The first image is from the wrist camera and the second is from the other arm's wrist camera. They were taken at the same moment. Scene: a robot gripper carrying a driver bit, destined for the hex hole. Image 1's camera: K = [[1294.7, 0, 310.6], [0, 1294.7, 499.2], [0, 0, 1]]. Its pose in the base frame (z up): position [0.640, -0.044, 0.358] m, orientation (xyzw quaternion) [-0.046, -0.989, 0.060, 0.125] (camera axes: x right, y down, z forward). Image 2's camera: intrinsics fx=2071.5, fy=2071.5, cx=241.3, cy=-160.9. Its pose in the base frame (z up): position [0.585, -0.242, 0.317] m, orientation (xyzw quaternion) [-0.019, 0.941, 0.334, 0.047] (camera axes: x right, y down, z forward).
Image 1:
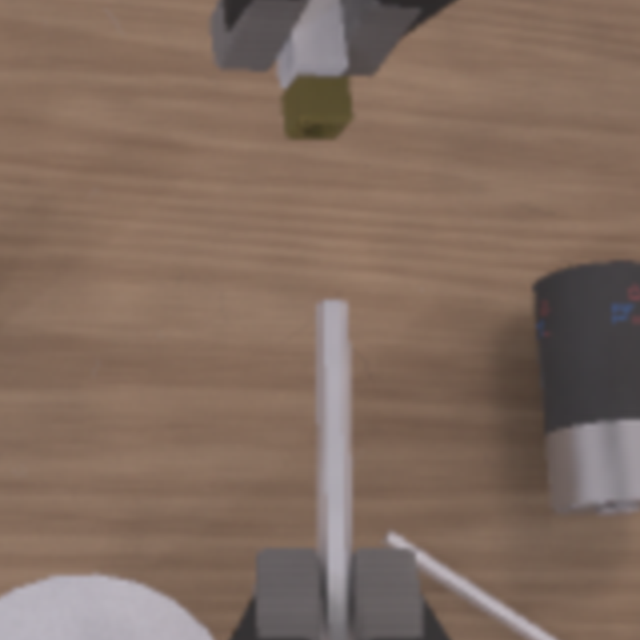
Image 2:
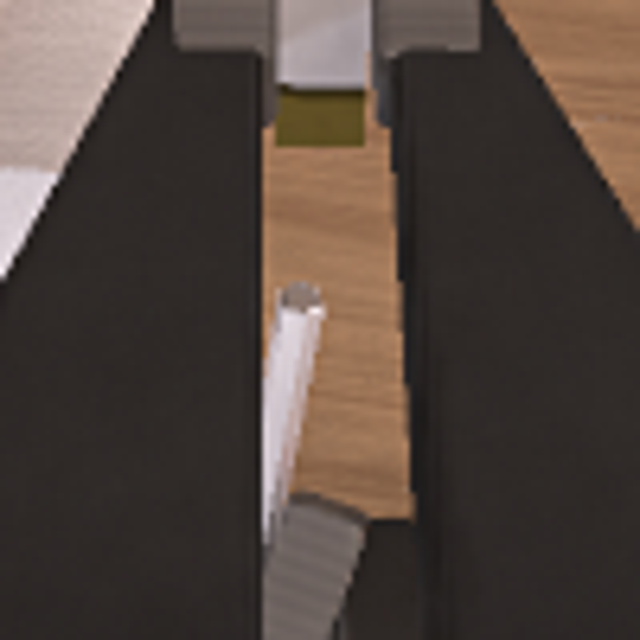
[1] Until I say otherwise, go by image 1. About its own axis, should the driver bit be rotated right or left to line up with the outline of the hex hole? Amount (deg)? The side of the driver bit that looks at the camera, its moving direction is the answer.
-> Hard to tell from this view: probably between 13 degrees left and 25 degrees right. A closer look or another angle would help.

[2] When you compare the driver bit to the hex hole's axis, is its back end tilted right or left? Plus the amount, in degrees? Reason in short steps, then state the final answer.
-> Tip at x=331, y=303
30 mm back along its center line: x=335, y=526
If it were straight, that would be at x=356, y=525
The difference has a component of 21.0 px left
At about 7.65 px/mm, that's 21.0 / 7.65 = 2.7 mm
Its back end leans asin(2.7 / 30) = 5° that way, so its tip points right
Answer: Left, 5 degrees
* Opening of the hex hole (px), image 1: x=319, y=130
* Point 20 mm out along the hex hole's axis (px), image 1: x=335, y=273
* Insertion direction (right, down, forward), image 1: [-0.11, -0.99, 0.11]
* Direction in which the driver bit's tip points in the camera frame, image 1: [-0.01, -0.99, 0.13]
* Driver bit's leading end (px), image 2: x=301, y=297
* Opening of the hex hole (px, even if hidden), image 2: x=318, y=120
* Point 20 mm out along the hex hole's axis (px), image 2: x=312, y=272
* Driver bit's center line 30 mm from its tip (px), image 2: x=268, y=481
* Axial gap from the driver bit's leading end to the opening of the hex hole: 24.0 mm
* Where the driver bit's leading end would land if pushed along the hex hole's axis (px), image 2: x=307, y=117
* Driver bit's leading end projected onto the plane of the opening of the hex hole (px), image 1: x=312, y=131
